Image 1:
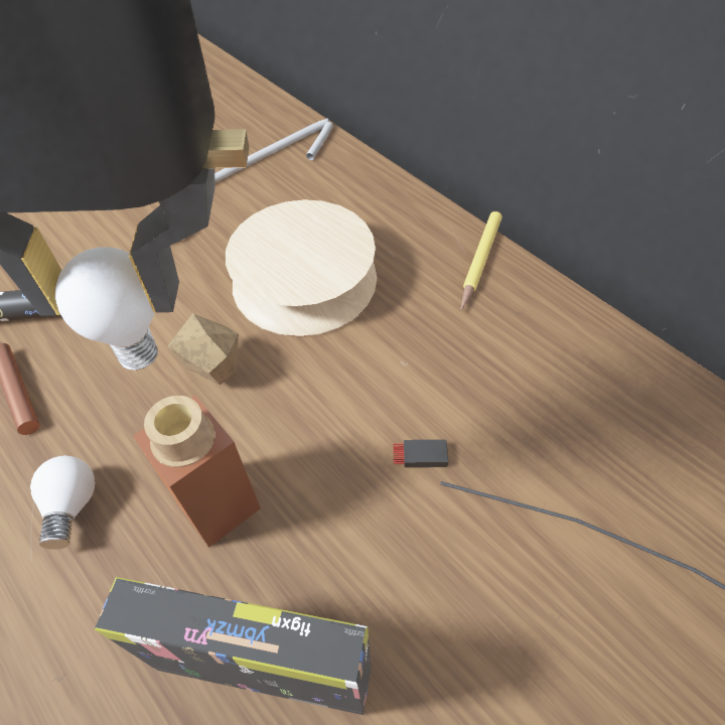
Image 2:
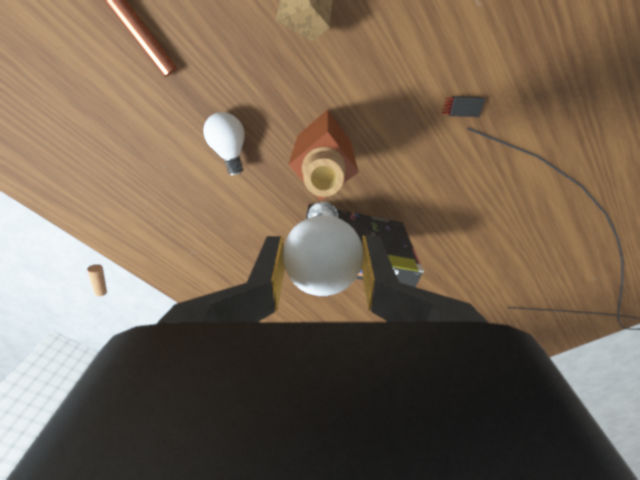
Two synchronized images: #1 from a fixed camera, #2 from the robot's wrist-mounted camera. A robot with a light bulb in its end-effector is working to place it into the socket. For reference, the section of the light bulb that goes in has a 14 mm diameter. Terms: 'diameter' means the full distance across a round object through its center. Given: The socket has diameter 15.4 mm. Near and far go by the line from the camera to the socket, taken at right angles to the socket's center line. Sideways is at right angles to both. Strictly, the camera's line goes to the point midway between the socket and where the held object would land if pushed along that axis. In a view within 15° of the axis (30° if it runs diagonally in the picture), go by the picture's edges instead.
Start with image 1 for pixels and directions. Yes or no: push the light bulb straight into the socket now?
Yes. It's lined up and straight, so slide it straight in.
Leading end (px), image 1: (139,355)
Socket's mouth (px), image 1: (172,419)
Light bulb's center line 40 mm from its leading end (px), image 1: (98,276)
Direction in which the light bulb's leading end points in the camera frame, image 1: [0.02, 0.59, 0.81]
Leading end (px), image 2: (323,214)
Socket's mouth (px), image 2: (323,178)
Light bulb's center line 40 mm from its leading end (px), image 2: (323,269)
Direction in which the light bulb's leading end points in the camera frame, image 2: [-0.01, -0.57, 0.82]
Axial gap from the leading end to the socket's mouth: 44.4 mm
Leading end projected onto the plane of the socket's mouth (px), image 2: (323,178)
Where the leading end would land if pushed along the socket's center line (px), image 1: (173,419)
